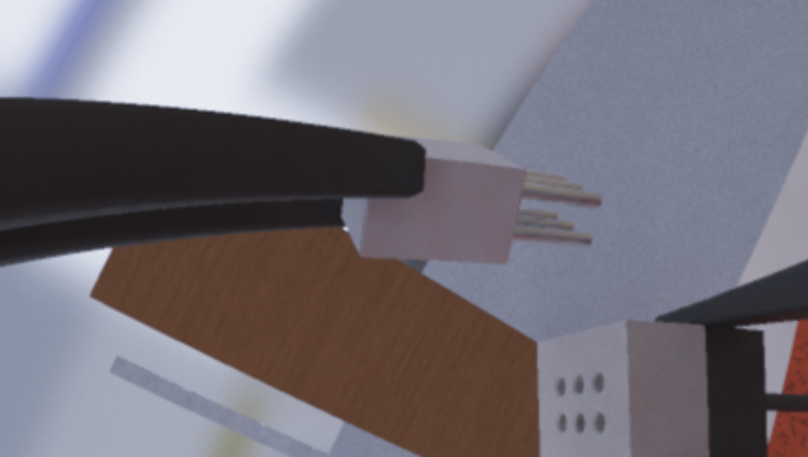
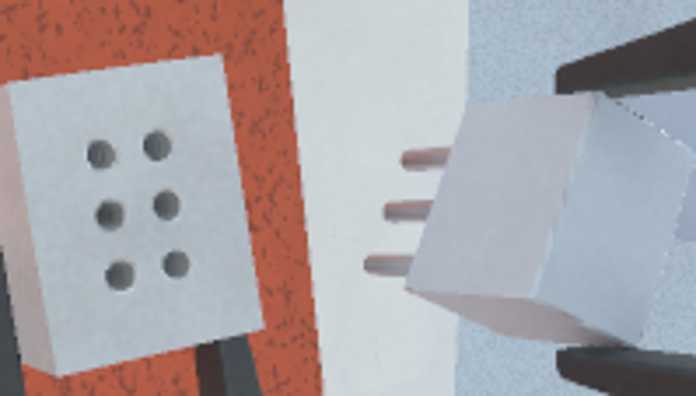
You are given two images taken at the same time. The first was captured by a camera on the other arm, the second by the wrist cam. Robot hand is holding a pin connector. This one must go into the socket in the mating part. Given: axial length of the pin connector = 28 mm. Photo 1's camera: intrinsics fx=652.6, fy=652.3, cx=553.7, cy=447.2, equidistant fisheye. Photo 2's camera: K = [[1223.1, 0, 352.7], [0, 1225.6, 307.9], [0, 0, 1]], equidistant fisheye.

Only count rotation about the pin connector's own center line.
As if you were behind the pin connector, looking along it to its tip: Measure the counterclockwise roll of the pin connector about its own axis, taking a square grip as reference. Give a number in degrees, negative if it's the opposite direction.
-23

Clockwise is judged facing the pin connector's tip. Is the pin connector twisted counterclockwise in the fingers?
Yes

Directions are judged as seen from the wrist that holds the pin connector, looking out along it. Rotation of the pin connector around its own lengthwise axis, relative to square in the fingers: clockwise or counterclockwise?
Clockwise

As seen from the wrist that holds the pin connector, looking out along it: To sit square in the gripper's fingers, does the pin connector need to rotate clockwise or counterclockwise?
Counterclockwise
